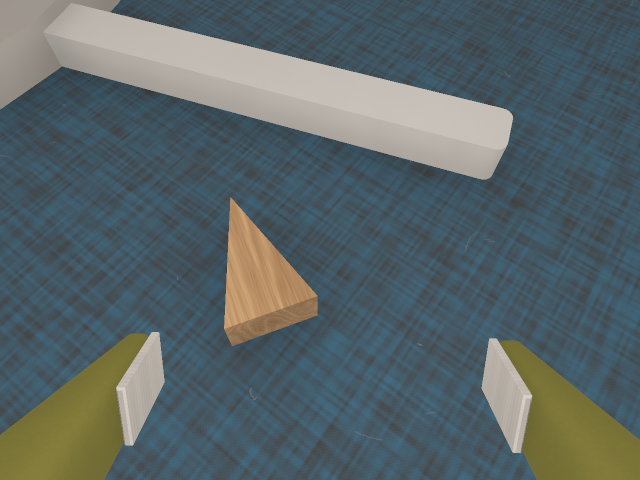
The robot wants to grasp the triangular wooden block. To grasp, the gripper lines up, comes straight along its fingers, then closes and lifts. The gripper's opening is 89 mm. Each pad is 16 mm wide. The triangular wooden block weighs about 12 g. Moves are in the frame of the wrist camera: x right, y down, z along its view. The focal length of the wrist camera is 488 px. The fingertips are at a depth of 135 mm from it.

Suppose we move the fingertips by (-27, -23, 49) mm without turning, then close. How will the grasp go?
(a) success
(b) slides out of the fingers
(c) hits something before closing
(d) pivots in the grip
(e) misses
b

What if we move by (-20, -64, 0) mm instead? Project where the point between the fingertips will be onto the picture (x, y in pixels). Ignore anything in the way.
(252, 126)

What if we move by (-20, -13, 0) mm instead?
(251, 312)

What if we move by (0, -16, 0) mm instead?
(323, 300)

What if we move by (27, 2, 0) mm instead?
(421, 367)

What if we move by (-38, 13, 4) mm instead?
(191, 400)

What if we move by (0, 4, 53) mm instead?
(322, 336)

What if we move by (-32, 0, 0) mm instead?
(207, 360)
